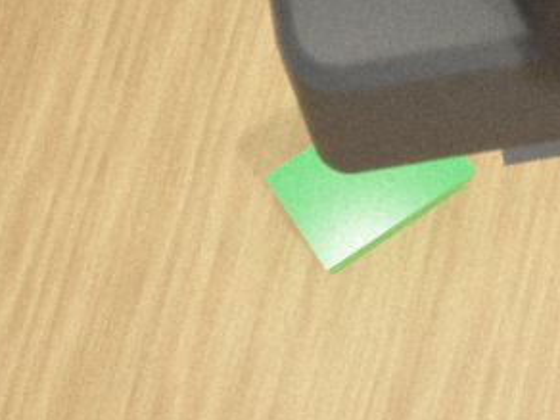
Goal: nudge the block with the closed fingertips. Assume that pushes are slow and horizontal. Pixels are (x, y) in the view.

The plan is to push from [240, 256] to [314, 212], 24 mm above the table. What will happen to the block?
It slides along with almost no turn.
